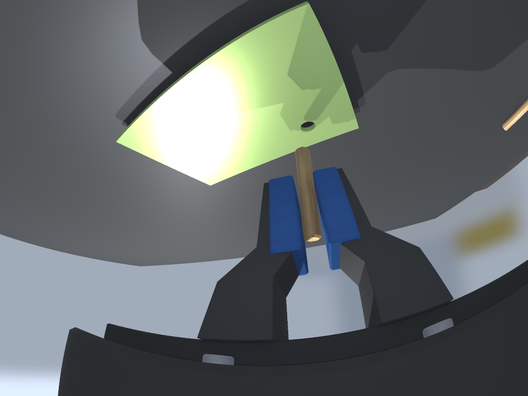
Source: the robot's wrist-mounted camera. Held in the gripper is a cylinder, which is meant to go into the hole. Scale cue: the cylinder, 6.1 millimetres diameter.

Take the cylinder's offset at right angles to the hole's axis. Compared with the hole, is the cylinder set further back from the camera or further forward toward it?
Further back
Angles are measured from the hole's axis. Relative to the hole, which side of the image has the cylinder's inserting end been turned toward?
Right
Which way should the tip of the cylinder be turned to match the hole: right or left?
Left
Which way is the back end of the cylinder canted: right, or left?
It's canted left.
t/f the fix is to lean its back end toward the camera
false
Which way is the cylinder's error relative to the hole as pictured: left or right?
Left
